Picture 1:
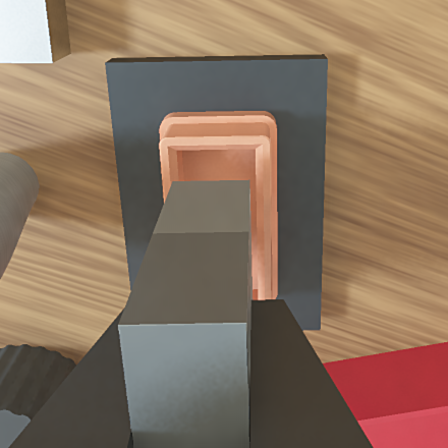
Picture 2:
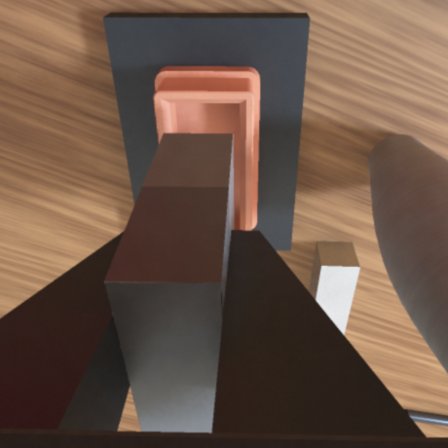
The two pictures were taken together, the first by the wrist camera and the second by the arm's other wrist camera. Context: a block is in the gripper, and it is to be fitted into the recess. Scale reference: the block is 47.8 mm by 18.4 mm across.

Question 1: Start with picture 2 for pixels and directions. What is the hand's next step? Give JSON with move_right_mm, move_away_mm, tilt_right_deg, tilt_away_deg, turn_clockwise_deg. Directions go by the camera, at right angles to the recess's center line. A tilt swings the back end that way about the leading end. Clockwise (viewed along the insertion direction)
{"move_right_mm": 0.0, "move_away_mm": 0.1, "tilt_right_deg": 0, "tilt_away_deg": 0, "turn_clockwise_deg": 0}

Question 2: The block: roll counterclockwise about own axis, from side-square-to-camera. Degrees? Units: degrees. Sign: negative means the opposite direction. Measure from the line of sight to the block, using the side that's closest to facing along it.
10
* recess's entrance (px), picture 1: (219, 237)
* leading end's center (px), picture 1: (215, 268)
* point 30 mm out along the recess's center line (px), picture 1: (211, 300)
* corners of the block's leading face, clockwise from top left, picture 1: (172, 181), (250, 179), (253, 345), (185, 346)
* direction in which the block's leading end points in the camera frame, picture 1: [-0.01, -0.34, 0.94]
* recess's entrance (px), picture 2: (207, 178)
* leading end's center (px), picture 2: (202, 206)
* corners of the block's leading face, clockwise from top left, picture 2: (163, 132), (233, 133), (234, 267), (178, 266)
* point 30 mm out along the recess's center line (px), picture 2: (197, 237)
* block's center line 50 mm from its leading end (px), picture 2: (178, 356)
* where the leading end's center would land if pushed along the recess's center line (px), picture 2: (207, 178)
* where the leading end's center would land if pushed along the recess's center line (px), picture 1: (219, 237)
